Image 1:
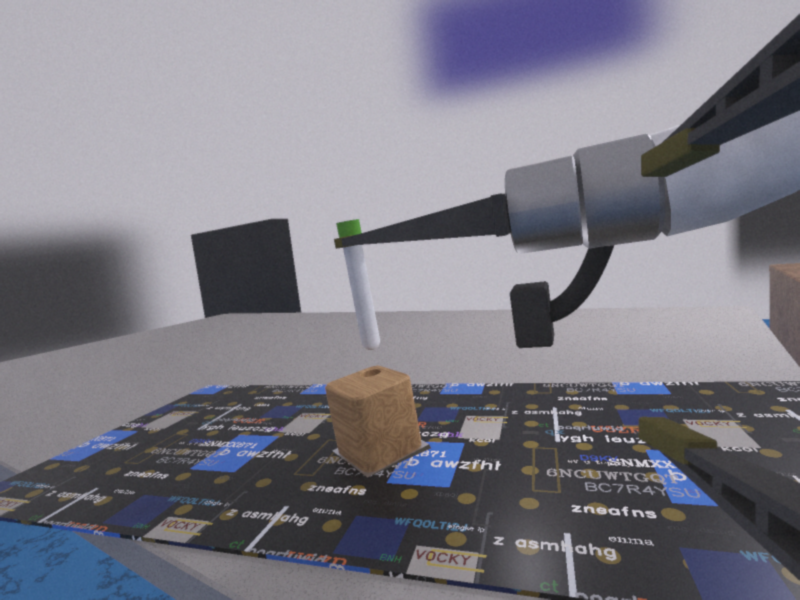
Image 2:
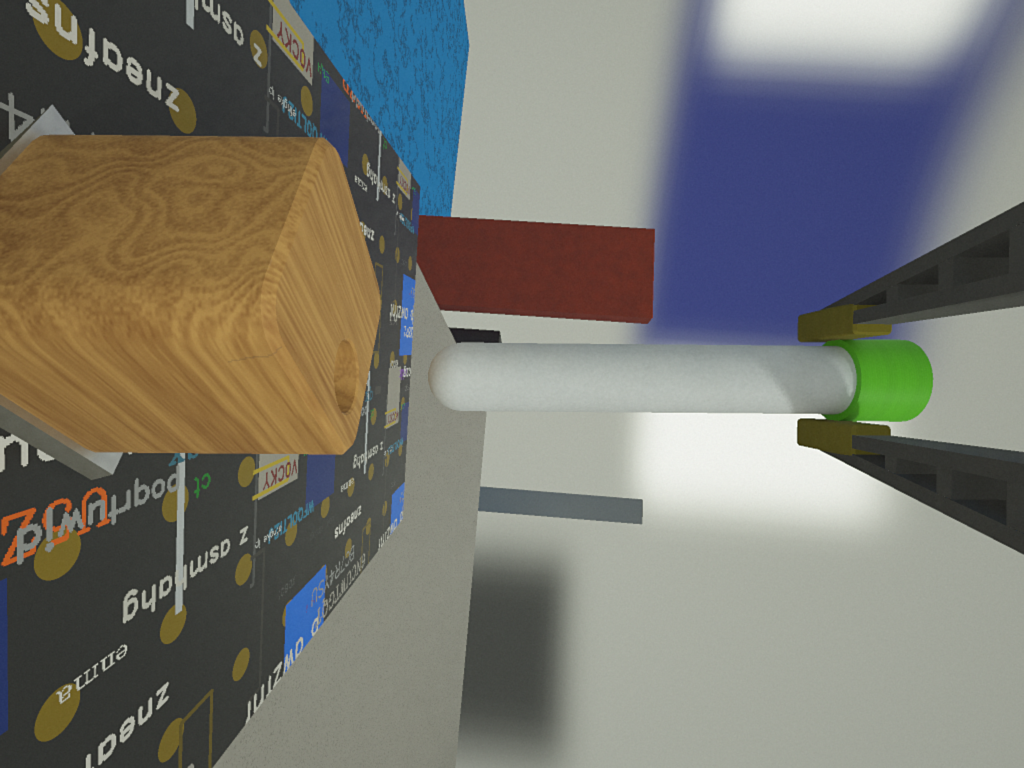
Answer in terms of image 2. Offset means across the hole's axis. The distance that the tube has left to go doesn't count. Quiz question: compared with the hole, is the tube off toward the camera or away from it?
Toward it

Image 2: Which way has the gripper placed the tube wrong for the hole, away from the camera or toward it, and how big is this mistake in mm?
Toward the camera, 5.4 mm.

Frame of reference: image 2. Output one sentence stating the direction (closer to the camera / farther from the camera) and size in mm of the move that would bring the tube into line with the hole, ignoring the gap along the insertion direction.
Move it 5.4 mm farther from the camera.
